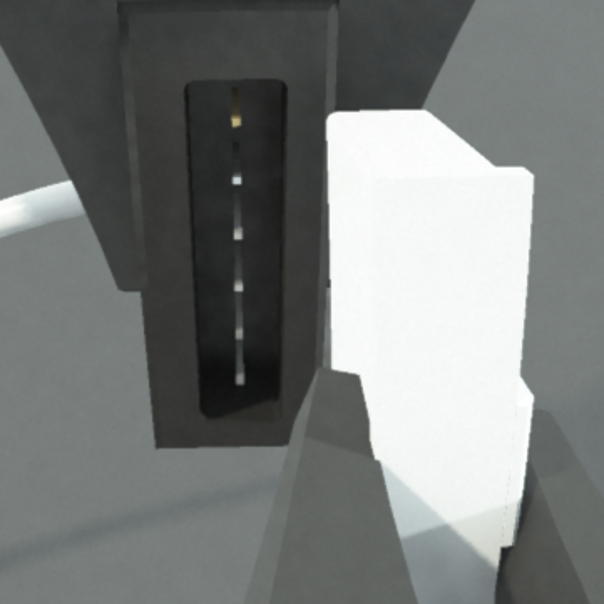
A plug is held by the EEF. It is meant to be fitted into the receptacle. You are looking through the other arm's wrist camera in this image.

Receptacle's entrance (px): [238, 270]
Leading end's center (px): [379, 332]
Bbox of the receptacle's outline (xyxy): [182, 78, 288, 424]
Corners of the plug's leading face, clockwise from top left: [326, 112], [431, 109], [418, 513], [332, 519]
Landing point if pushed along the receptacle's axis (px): [363, 260]
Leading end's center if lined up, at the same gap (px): [240, 342]
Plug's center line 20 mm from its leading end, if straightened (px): [414, 495]
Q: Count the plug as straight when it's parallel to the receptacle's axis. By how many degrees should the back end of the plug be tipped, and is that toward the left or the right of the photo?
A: 3°, toward the left.
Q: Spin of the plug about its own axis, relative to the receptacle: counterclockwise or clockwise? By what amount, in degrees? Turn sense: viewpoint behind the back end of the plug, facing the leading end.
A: Counterclockwise, 2 degrees
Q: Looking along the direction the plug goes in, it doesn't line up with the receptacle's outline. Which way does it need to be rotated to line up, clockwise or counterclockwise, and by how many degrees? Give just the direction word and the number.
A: clockwise 2
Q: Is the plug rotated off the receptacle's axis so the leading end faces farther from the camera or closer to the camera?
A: Farther
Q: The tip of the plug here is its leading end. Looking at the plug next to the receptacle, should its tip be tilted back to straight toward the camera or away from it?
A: Its tip should be tilted back toward the camera.
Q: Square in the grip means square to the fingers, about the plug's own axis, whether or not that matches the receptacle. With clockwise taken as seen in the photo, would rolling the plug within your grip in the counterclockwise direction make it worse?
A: Yes
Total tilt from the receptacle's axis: 12 degrees
